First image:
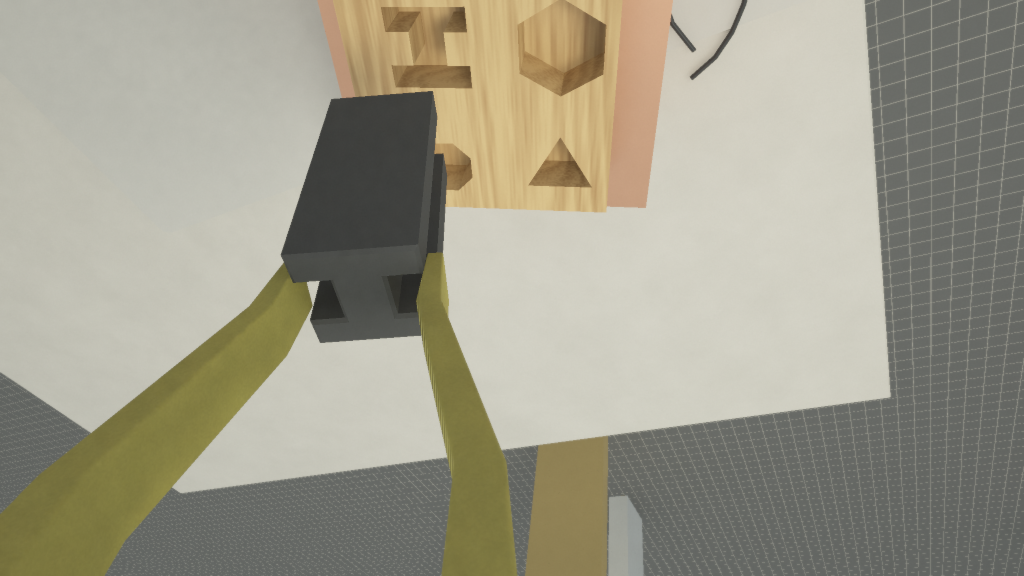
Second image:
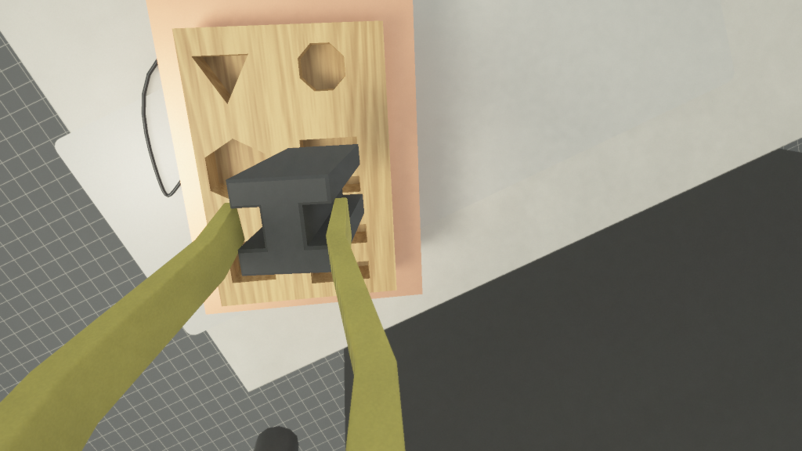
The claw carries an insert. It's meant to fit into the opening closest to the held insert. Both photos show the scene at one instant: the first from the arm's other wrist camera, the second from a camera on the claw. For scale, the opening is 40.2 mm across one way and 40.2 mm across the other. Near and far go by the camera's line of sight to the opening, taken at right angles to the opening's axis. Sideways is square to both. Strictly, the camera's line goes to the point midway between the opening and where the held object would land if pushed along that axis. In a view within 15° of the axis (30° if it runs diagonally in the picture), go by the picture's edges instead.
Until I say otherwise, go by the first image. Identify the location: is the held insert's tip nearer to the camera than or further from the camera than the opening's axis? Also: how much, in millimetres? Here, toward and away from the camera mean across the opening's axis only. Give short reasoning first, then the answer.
Tip at x=392, y=137, opening at x=428, y=49
Gap along the axis ≈ 73.0 mm
Pushed straight in, it lands at x=430, y=61
Its miss has a component of 9.2 px further from the camera
Scale that way ≈ 1.86 px/mm
Offset = 9.2 / 1.86 = 4.9 mm
Answer: further, 4.9 mm
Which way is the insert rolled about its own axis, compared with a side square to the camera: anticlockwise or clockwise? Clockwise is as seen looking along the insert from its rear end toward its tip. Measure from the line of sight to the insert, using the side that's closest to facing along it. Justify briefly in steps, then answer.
Across its tip, its midline runs from x=347, y=141 to x=437, y=134
Square to the camera, that would run from x=346, y=127 to x=437, y=147
So it's rolled about 20° anticlockwise
Answer: anticlockwise
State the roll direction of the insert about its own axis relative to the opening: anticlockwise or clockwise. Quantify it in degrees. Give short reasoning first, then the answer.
Across its tip, its midline runs from x=347, y=141 to x=437, y=134
Matched to the opening, that would run from x=347, y=140 to x=437, y=134
So it's rolled about 1° anticlockwise
Answer: anticlockwise, 1 deg
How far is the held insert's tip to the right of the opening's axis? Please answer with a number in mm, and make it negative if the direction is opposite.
3.4
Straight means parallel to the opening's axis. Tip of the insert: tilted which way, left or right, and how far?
9° to the left
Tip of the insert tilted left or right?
Left
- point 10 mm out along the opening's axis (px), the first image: x=423, y=58
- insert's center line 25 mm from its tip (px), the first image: x=386, y=173
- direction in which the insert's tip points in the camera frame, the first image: [-0.04, -0.71, 0.70]
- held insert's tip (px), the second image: x=327, y=180
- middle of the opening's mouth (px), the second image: x=330, y=166
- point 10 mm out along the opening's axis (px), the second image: x=330, y=169
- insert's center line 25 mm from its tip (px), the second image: x=318, y=190
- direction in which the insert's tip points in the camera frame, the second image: [0.04, -0.29, 0.96]
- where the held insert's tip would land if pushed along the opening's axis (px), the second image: x=329, y=158
